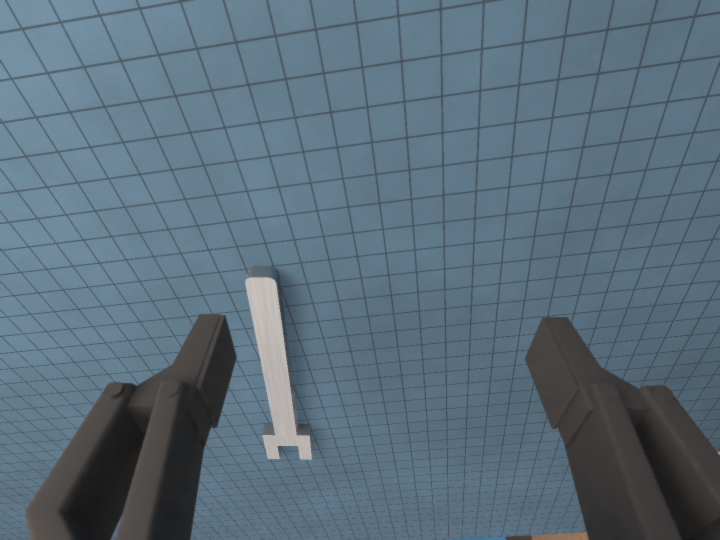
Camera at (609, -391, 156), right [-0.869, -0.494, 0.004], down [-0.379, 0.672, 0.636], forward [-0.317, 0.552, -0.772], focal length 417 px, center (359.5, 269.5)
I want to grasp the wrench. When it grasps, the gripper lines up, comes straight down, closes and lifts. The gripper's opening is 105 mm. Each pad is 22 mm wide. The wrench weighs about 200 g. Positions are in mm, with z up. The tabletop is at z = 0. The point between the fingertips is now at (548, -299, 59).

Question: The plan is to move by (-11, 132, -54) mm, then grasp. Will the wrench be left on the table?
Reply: No.
